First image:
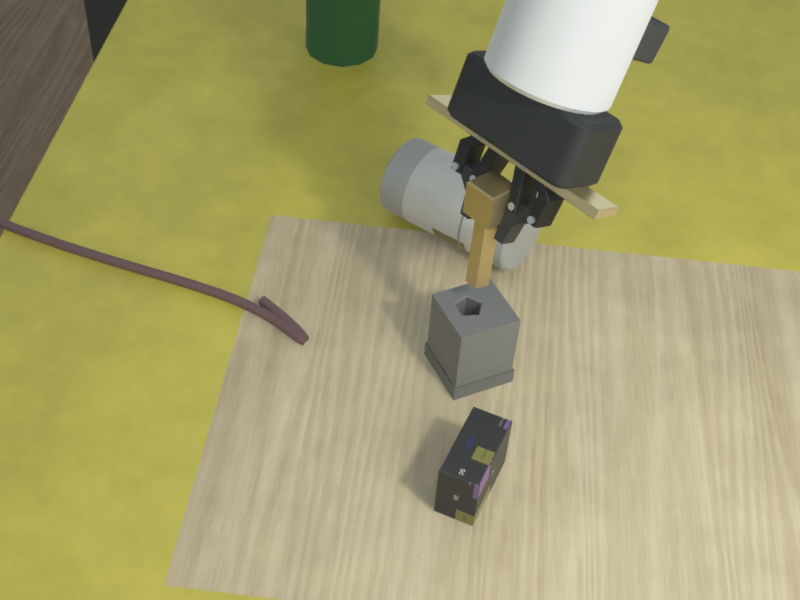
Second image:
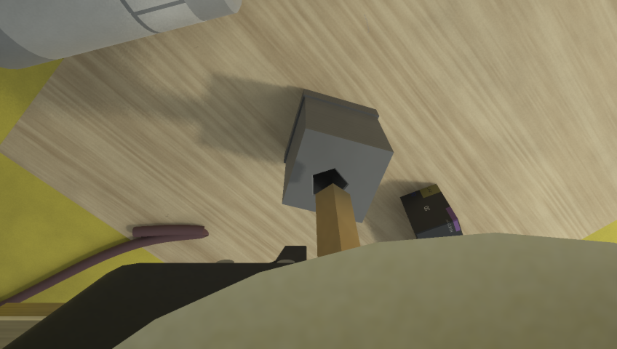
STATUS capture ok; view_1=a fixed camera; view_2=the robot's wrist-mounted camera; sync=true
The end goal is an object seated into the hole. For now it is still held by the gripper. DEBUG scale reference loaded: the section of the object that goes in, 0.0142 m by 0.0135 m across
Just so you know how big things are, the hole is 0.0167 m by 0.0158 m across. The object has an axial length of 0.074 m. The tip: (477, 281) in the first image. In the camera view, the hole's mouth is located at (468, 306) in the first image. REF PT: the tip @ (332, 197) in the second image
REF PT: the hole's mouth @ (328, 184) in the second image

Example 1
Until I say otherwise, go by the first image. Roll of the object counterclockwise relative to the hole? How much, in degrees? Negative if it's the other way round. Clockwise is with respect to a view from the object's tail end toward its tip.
17
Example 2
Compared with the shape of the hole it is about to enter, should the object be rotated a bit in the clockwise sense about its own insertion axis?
Yes
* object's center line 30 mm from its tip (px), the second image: (337, 242)
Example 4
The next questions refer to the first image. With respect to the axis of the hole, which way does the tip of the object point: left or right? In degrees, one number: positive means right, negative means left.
-1
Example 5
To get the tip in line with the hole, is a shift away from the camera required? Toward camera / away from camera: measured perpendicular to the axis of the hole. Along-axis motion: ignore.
no
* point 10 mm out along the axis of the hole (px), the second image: (329, 196)
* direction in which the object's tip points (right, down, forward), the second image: [0.00, -0.45, 0.89]
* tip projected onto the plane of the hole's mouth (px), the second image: (329, 176)
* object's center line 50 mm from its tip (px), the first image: (487, 217)
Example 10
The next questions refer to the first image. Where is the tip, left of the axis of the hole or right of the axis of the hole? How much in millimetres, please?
right, 3 mm
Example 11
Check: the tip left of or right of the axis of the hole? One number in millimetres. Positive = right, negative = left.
3
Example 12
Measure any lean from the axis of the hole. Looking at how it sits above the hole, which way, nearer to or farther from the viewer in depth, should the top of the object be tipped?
Toward the viewer
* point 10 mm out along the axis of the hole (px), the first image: (470, 294)
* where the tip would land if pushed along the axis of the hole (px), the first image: (474, 303)
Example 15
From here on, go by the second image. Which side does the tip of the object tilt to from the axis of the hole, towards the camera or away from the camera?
away
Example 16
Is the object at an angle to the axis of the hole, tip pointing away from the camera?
yes
